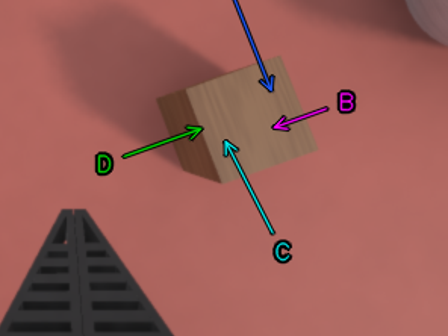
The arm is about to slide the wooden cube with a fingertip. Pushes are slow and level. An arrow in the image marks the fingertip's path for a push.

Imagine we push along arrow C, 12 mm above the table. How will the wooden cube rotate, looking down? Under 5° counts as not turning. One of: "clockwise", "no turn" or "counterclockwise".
no turn
